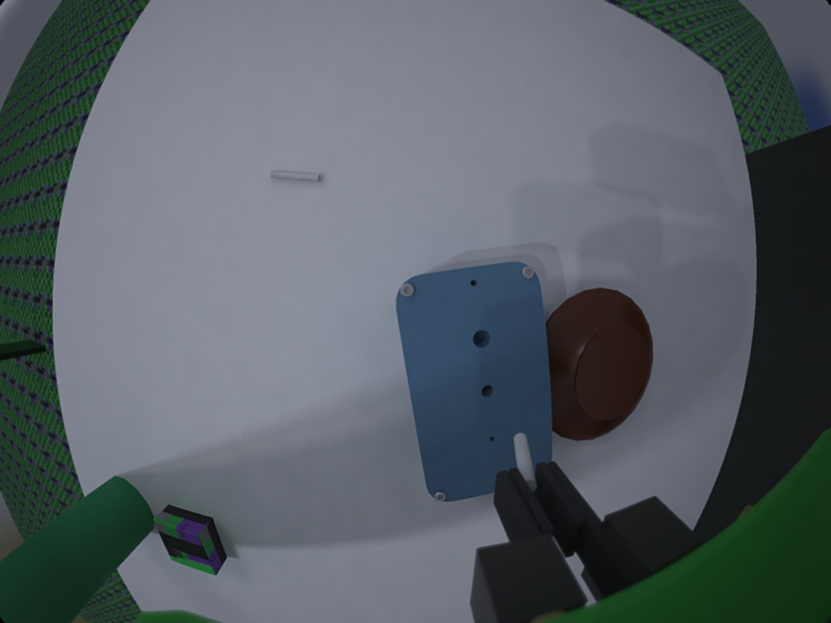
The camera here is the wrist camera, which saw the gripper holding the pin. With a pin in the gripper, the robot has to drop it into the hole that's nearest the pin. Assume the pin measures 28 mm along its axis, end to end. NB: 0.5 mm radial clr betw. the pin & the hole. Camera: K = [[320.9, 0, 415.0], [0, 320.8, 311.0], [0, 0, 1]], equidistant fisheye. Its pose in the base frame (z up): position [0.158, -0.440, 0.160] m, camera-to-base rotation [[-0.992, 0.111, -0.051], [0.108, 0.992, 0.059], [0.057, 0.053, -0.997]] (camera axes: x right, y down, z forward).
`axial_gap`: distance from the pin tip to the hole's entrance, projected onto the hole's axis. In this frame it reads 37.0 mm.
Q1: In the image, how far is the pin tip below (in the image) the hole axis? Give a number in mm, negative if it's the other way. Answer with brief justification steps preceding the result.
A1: Tip at [520, 438], hole at [487, 391]
Gap along the axis ≈ 37.0 mm
Pushed straight in, it lands at [489, 402]
Its miss has a component of 11.4 px toward the bottom of the picture
Scale that way ≈ 2.21 px/mm
Offset = 11.4 / 2.21 = 5.2 mm
Final answer: 5.2

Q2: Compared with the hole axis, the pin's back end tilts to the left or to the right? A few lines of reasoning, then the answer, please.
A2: Tip at [520, 438]
20 mm back along its center line: [525, 470]
If it were straight, that would be at [545, 468]
The difference has a component of 18.9 px to the left
At about 3.38 px/mm, that's 18.9 / 3.38 = 5.6 mm
Its back end leans asin(5.6 / 20) = 16° that way, so its tip points to the right
Final answer: left

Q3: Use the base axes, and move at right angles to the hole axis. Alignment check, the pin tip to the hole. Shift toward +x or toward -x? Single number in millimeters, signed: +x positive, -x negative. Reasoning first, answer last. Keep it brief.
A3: Move to the right ≈ -1.0 mm, along [-0.99, 0.11, 0.00]
Move toward the bottom of the picture ≈ -5.2 mm, along [0.11, 0.99, 0.00]
x: -1.0 × -0.99 + -5.2 × 0.11 = 0.4 mm
Final answer: 0.4

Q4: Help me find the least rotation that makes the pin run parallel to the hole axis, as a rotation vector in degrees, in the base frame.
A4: [-1, -16, 0]

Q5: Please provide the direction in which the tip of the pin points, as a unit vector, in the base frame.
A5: [-0.28, 0.02, -0.96]
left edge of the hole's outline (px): [481, 392]
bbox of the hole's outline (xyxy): [481, 385, 493, 397]
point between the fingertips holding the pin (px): [524, 482]
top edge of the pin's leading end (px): [520, 433]
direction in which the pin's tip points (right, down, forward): [0.22, -0.06, 0.97]
